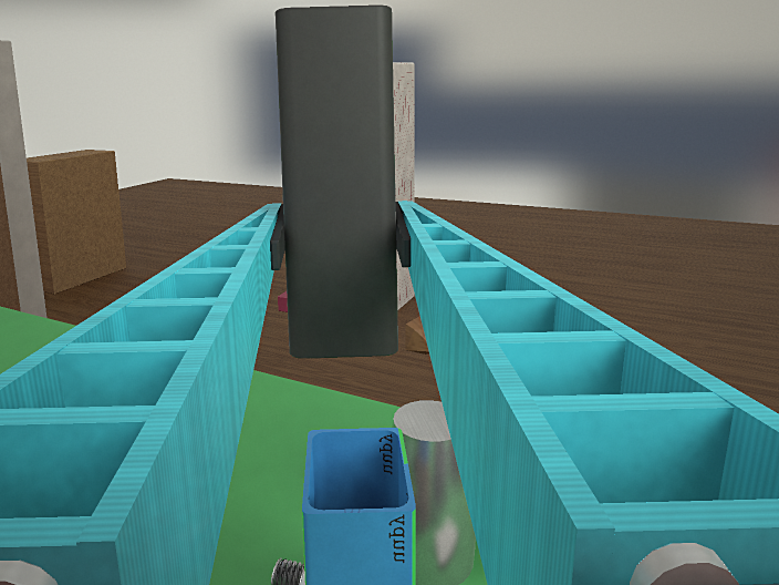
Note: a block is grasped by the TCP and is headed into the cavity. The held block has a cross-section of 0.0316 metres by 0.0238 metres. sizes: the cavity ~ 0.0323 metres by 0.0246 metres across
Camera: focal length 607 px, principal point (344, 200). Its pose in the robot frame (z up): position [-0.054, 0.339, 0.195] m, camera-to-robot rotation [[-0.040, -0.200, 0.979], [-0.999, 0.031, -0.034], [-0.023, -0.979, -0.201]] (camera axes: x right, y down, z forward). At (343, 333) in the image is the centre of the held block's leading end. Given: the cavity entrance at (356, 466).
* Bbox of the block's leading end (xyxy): [288, 311, 400, 359]
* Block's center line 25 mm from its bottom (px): (340, 229)
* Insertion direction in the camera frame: [0.02, 0.98, 0.20]
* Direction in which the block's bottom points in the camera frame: [0.03, 0.99, 0.12]
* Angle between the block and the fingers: 98 degrees
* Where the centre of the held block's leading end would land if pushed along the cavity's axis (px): (347, 485)

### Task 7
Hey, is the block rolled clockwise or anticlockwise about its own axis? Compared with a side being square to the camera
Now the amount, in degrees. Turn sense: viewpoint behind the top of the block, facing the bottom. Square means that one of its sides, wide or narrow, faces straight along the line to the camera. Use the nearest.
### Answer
0 degrees

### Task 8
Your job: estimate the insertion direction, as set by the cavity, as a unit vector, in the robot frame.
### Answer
[0.00, 0.00, -1.00]

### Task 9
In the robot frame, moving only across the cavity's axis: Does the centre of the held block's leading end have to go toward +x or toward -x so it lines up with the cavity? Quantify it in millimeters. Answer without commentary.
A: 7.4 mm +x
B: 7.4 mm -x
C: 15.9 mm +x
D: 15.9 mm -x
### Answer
A

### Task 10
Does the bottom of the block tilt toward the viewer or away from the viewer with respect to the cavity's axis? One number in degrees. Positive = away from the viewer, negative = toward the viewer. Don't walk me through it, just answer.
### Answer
-5

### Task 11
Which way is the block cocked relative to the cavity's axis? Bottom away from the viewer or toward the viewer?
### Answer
Toward

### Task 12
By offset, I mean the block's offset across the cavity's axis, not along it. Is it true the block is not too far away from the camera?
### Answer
Yes

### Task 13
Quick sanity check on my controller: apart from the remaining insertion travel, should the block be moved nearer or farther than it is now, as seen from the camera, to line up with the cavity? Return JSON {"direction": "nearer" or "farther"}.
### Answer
{"direction": "farther"}

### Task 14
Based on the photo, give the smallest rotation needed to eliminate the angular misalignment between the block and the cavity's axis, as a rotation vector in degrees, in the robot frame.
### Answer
[0, -5, 0]

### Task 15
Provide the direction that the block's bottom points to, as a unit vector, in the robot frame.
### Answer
[-0.08, 0.00, -1.00]
